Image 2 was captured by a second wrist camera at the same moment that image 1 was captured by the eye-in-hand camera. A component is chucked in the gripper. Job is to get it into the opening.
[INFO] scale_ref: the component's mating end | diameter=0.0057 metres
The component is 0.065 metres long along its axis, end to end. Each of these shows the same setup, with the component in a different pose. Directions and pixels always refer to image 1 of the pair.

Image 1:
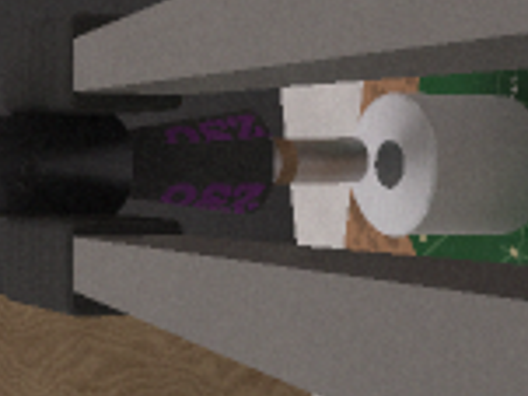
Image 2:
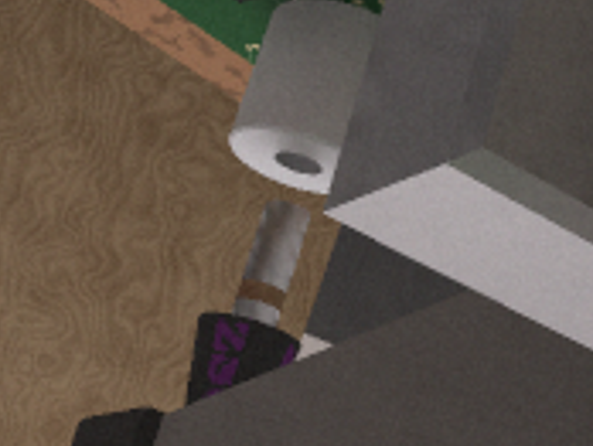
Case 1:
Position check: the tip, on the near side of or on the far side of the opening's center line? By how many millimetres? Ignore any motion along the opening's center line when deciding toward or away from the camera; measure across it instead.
near side, 2.7 mm
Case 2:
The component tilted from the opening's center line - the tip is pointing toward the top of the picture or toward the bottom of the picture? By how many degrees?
up, 1°
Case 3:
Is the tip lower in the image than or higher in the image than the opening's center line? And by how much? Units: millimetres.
higher, 0.5 mm
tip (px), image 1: (355,160)

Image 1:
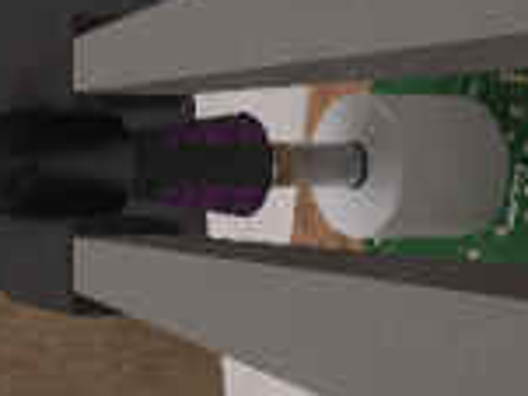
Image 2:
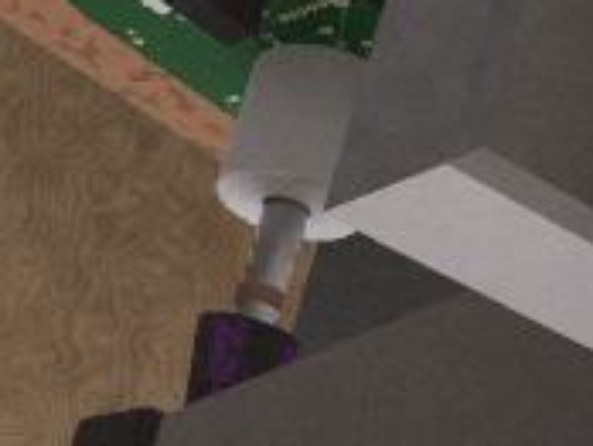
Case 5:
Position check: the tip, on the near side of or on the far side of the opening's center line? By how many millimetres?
near side, 0.1 mm
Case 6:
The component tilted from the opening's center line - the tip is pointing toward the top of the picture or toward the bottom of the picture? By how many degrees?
0°
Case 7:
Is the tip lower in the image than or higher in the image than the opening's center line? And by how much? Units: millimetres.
0.0 mm
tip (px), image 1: (348,165)

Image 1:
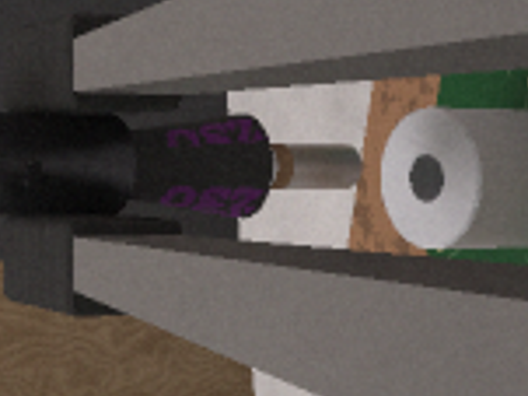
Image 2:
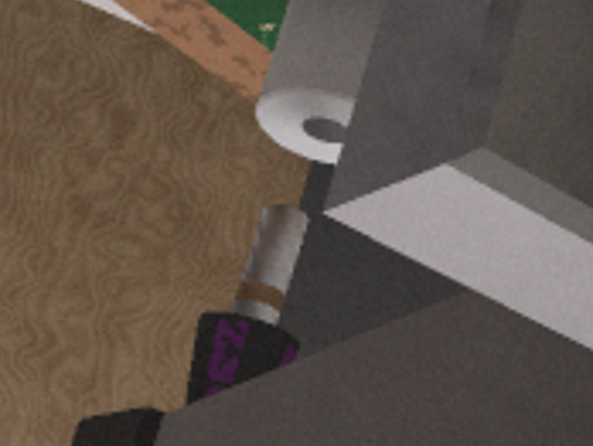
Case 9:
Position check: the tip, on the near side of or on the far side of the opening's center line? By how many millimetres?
far side, 1.0 mm
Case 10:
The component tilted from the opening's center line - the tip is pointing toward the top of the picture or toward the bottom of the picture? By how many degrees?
0°
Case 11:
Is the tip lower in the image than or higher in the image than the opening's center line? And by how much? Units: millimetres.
higher, 1.5 mm
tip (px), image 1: (348,166)

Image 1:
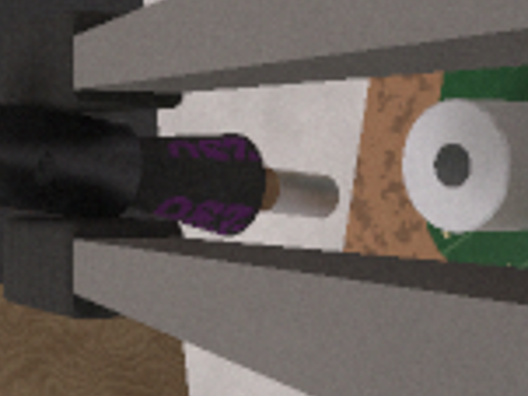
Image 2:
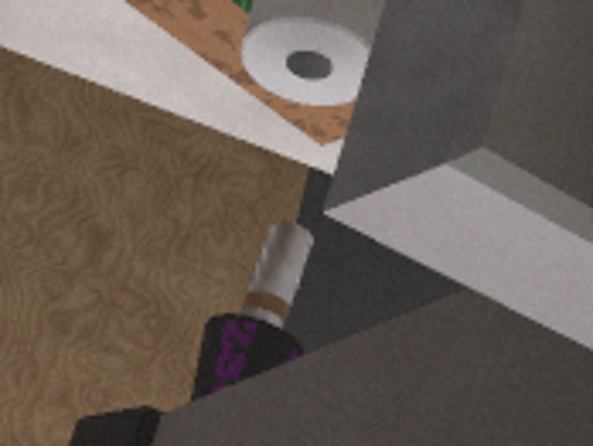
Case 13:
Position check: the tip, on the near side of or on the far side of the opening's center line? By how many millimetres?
far side, 1.6 mm
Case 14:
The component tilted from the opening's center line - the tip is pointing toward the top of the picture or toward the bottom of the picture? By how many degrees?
down, 6°
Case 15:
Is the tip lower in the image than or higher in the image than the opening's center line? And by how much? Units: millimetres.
lower, 4.2 mm
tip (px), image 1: (324,196)

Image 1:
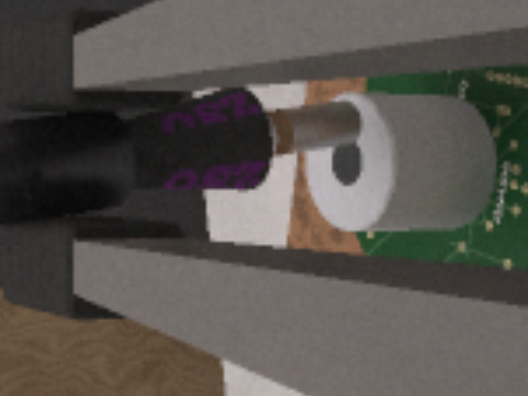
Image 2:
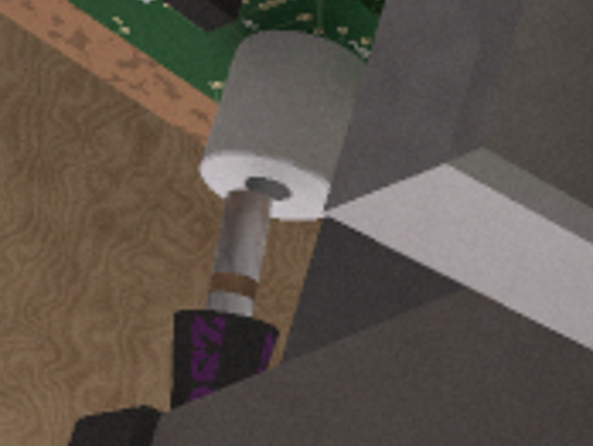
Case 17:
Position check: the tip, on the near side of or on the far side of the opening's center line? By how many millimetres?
near side, 6.5 mm
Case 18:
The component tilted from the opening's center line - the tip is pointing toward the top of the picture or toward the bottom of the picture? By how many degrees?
up, 8°
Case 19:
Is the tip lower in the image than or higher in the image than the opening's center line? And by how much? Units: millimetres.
higher, 5.2 mm
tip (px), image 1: (347,122)

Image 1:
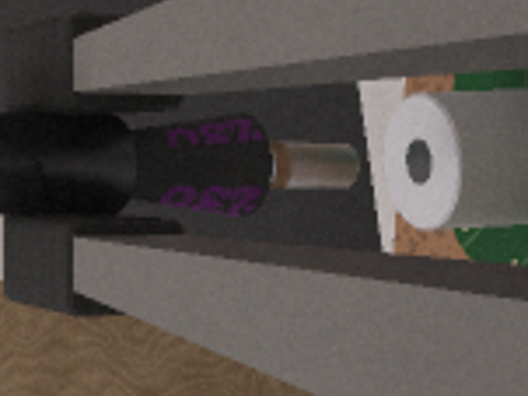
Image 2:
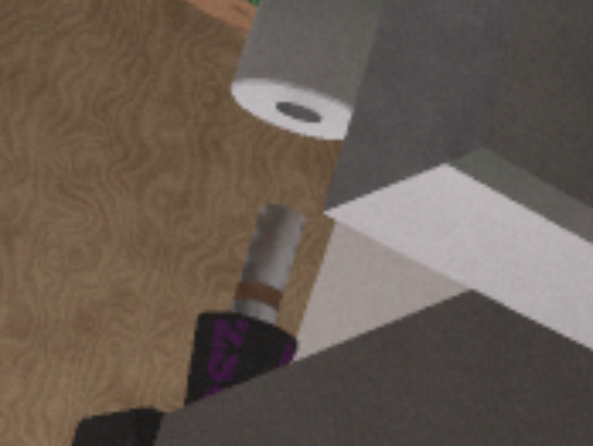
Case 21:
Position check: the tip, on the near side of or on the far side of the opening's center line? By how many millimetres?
near side, 5.7 mm
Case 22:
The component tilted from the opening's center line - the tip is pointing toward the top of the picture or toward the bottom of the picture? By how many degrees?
down, 2°
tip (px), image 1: (345,165)
